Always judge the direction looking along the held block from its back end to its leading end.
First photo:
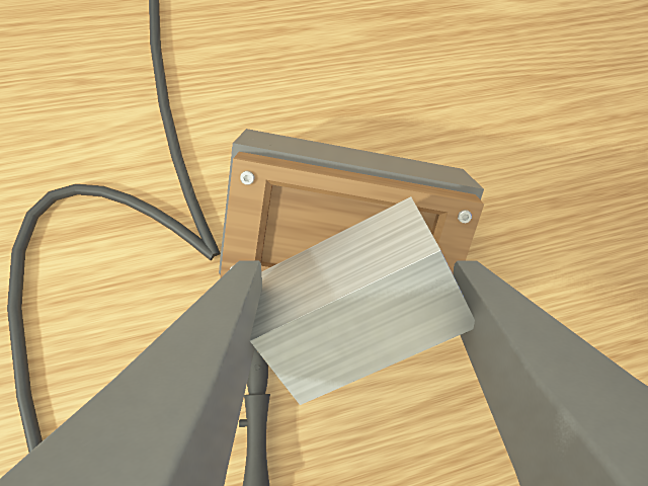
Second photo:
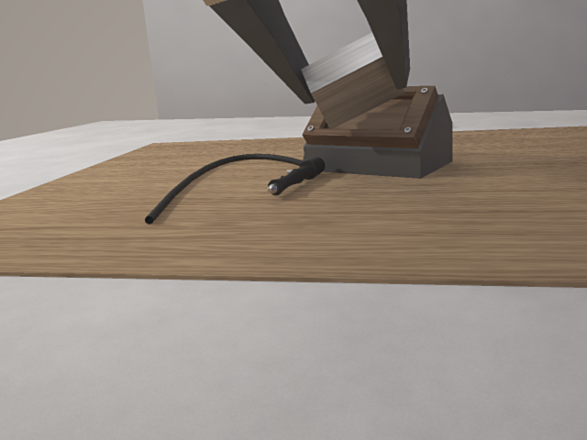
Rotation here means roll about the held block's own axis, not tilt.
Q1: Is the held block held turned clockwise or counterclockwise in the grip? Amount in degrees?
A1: 28° counterclockwise
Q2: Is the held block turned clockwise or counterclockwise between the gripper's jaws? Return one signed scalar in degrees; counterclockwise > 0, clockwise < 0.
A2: 28
